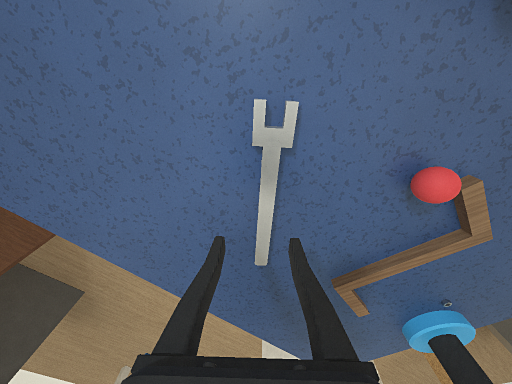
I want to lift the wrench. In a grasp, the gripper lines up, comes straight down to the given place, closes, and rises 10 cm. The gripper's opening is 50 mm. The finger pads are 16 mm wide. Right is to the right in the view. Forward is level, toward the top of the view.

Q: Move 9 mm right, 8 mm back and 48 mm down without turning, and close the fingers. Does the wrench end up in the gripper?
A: Yes

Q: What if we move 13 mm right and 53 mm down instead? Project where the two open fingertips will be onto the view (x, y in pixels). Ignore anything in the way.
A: (246, 206) and (295, 207)

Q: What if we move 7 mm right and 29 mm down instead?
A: (237, 220) and (292, 222)

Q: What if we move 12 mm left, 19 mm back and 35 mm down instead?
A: (220, 231) and (270, 232)
